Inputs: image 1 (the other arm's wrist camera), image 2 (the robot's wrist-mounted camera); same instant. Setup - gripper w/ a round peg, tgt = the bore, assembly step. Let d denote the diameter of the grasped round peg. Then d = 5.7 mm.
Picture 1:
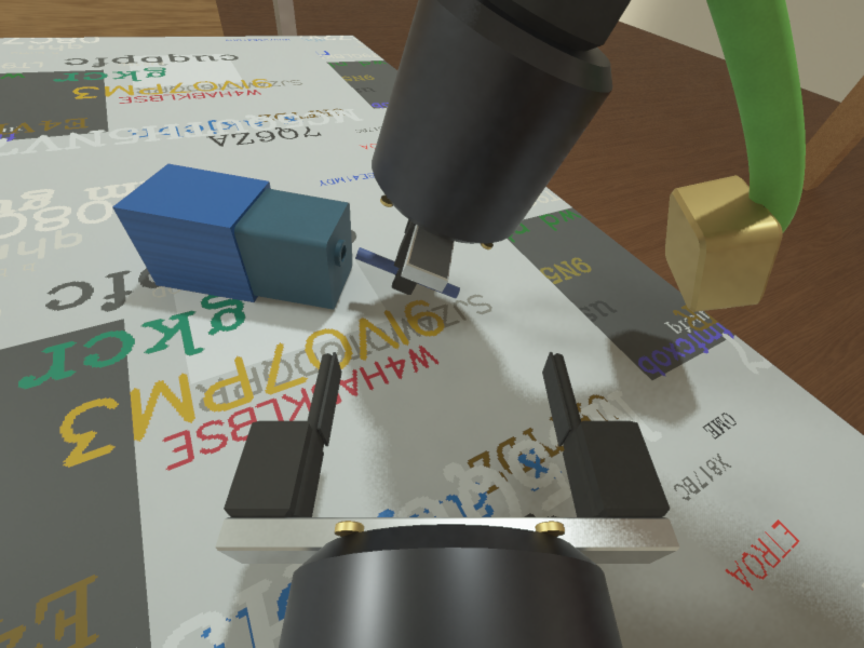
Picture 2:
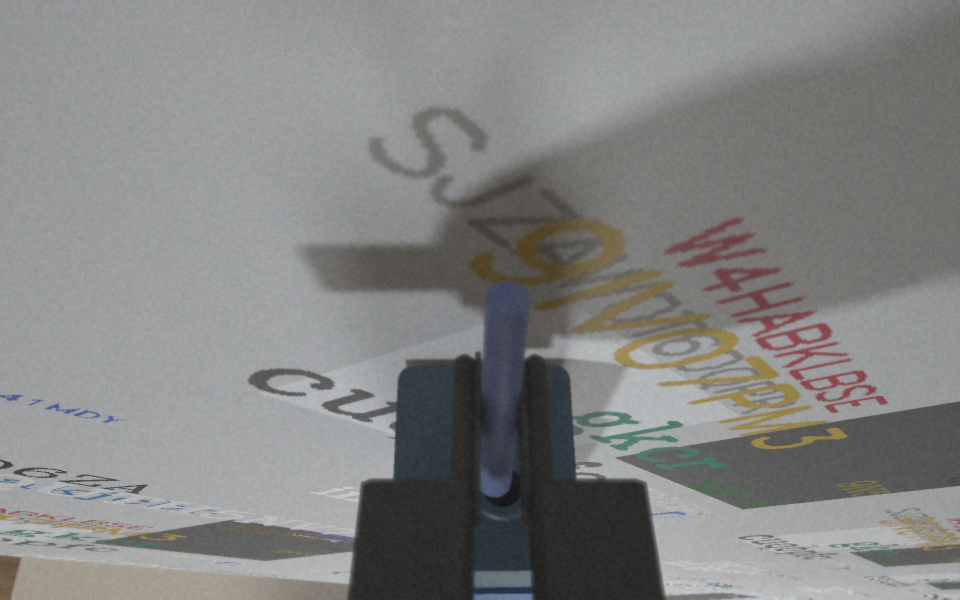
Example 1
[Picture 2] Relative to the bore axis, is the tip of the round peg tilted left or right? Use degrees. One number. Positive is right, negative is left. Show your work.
Tip at [494, 481]
30 mm back along its center line: [501, 386]
If it were straight, that would be at [498, 436]
The difference has a component of 3.8 px right
At about 7.09 px/mm, that's 3.8 / 7.09 = 0.5 mm
Its tail end leans asin(0.5 / 30) = 1° that way, so its tip points left
So: -1

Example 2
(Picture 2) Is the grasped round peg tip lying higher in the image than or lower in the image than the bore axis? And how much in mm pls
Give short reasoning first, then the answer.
Tip at [494, 481], bore at [502, 486]
Gap along the axis ≈ 5.9 mm
Pushed straight in, it lands at [494, 488]
Its miss has a component of 2.5 px down in the image
Scale that way ≈ 5.54 px/mm
Offset = 2.5 / 5.54 = 0.5 mm
So: 0.5 mm lower

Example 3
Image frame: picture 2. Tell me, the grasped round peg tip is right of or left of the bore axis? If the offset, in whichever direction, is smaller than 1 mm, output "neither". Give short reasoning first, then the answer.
Tip at [494, 481], bore at [502, 486]
Gap along the axis ≈ 5.9 mm
Pushed straight in, it lands at [494, 488]
Its miss has a component of 8.7 px left
Scale that way ≈ 5.46 px/mm
Offset = 8.7 / 5.46 = 1.6 mm
So: left

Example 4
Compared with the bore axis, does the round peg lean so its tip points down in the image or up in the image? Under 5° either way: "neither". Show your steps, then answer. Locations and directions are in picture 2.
Tip at [494, 481]
30 mm back along its center line: [501, 386]
If it were straight, that would be at [498, 436]
The difference has a component of 52.7 px up in the image
At about 6.86 px/mm, that's 52.7 / 6.86 = 7.7 mm
Its tail end leans asin(7.7 / 30) = 15° that way, so its tip points down in the image
So: down
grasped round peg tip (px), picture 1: [357, 252]
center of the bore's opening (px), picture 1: [343, 253]
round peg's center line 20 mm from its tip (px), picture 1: [399, 269]
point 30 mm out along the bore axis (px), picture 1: [409, 265]
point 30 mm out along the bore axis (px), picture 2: [508, 444]
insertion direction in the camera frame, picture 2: [0.00, 0.43, 0.90]
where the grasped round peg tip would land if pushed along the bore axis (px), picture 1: [344, 250]
